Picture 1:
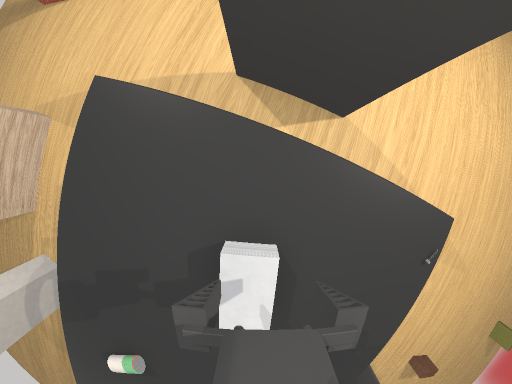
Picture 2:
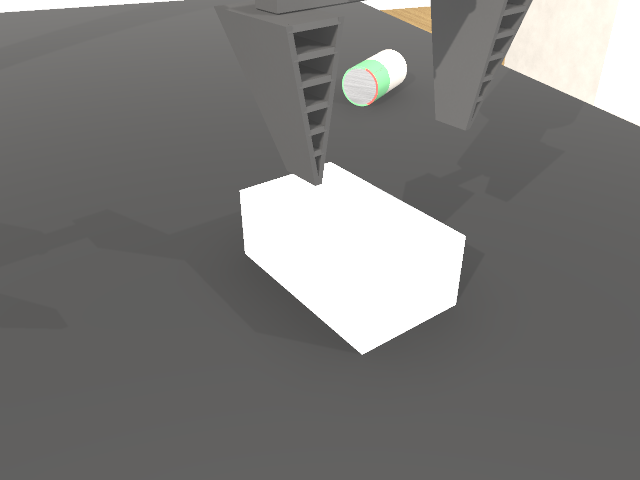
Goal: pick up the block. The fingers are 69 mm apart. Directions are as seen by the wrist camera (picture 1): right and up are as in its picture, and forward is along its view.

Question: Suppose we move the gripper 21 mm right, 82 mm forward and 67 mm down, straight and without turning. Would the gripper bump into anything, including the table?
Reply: Yes

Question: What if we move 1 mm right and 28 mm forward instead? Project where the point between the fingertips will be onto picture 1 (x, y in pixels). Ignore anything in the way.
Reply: [266, 276]

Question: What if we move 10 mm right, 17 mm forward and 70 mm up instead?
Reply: [279, 194]
